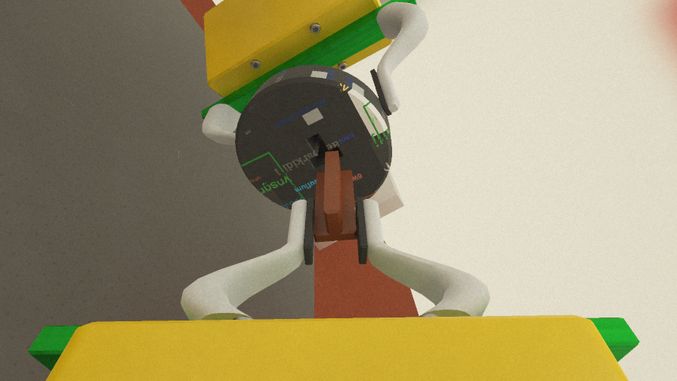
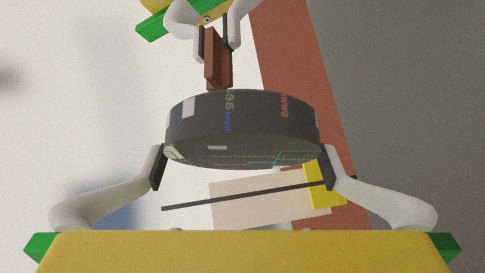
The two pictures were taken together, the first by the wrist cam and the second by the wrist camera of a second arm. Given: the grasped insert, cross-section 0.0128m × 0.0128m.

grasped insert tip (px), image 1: (333, 165)
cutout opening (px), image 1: (320, 150)
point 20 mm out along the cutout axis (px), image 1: (314, 177)
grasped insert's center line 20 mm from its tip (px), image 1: (333, 202)
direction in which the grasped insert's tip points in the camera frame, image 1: [-0.01, -0.64, 0.76]
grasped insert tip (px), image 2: (215, 84)
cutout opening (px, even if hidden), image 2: (232, 121)
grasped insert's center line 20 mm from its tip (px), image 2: (215, 51)
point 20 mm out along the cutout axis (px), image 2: (232, 82)
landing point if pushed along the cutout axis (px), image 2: (213, 120)
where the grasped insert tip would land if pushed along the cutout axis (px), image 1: (337, 140)
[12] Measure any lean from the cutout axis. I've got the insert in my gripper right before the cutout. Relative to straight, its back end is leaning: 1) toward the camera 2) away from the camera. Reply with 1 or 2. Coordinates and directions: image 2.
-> 2
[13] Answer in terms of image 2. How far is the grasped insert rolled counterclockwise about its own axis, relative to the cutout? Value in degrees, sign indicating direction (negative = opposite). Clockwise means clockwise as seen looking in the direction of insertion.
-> -23.8
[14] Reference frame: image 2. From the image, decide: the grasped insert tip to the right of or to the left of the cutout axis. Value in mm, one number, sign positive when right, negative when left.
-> -8.3
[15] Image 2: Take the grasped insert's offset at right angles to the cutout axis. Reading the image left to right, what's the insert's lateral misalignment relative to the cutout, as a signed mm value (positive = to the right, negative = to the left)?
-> -8.3 mm
